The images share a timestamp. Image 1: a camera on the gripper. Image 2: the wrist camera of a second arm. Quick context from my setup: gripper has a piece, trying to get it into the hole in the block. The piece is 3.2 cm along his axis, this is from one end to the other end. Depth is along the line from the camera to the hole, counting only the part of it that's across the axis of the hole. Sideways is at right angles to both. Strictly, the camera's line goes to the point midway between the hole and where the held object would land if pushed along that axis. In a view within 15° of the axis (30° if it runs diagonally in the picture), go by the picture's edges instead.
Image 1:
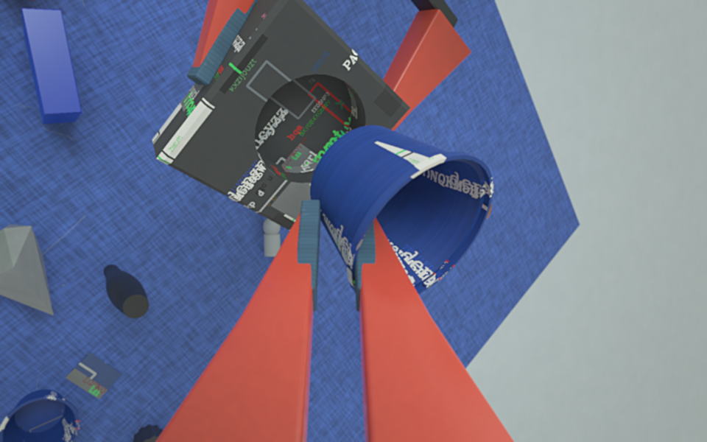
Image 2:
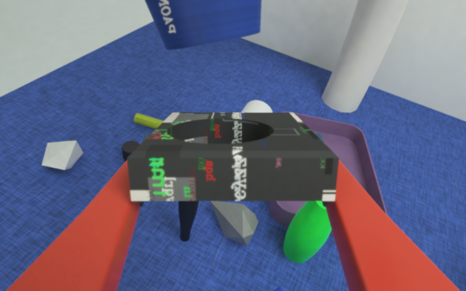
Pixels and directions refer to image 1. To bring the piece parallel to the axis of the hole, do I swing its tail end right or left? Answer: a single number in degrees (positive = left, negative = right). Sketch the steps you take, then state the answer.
Leading end at (357, 175)
30 mm back along its center line: (420, 231)
If it were straight, that would be at (404, 231)
The difference has a component of 13.8 px right
At about 3.79 px/mm, that's 13.8 / 3.79 = 3.6 mm
Its tail end leans asin(3.6 / 30) = 7° that way, so its leading end points left
So: 7

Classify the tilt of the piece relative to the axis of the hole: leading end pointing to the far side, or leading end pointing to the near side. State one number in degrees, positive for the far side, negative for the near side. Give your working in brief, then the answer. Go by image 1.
If it were straight, the piece would be seen about 39° from end-on
It's seen about 48° from end-on
Its tail end leans 48 - 39 = 9° to the far side, so its leading end points to the near side
So: -9

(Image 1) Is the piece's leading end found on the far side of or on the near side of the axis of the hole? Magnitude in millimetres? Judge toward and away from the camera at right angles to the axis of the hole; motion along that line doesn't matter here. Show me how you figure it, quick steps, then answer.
Image 1: leading end at (357, 175), hole at (312, 132)
Image 2: leading end at (213, 40), hole at (220, 129)
Let g be the gap along the axis, d the offset away from image 1's camera, and s the offset to the right in image 1
s ≈ 2.4 mm
In image 1 it looks 18.7 mm out along the axis: 0.53 g + 0.85 d - 0.01 s = 18.7
In image 2 it looks 31.5 mm out along the axis: 0.97 g + 0.06 d - 0.23 s = 31.5
Solving: g = 33.0 mm, d = 1.5 mm
So: far side, 1.5 mm
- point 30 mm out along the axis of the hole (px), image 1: (345, 172)
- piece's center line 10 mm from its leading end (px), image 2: (207, 10)
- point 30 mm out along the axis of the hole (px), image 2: (219, 49)
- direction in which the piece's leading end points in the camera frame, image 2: [0.17, 0.92, 0.36]
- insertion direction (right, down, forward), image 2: [0.00, 0.96, 0.28]
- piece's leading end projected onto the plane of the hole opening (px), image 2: (214, 130)
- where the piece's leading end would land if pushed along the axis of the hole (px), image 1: (320, 131)
